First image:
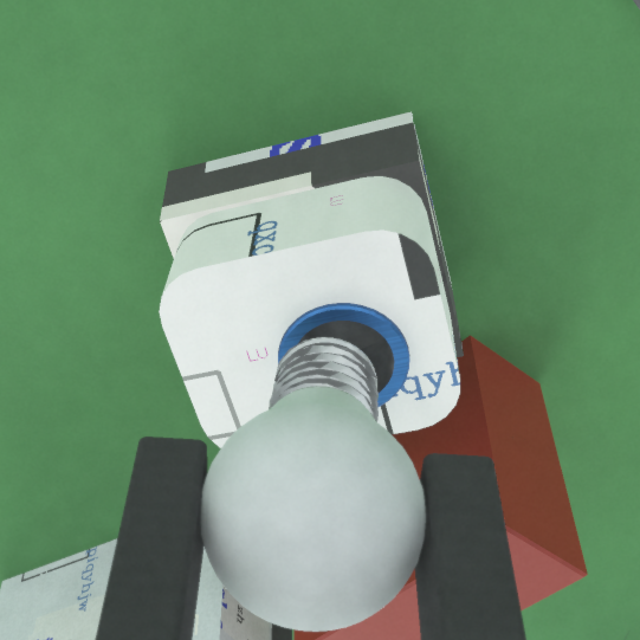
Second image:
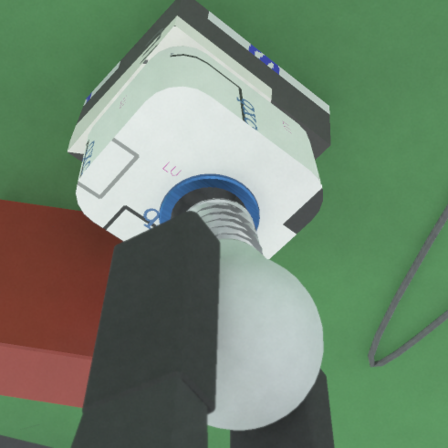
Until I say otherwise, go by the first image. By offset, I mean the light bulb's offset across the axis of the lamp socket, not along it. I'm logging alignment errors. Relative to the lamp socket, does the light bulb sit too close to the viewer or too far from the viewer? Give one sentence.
It sits too close to the viewer.

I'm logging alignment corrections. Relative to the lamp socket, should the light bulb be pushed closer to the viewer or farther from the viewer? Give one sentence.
It should be pushed farther from the viewer.

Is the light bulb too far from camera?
No

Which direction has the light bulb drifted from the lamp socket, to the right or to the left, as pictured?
It has drifted to the left.

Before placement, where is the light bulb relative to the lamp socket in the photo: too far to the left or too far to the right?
It's too far to the left.

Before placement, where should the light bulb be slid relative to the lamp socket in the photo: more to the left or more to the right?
It should be slid more to the right.

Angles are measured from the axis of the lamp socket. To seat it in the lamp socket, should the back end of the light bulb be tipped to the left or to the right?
right

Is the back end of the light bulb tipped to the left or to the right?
left

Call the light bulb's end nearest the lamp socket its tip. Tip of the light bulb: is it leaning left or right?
Right.

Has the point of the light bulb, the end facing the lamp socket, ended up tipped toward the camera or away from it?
Away from it
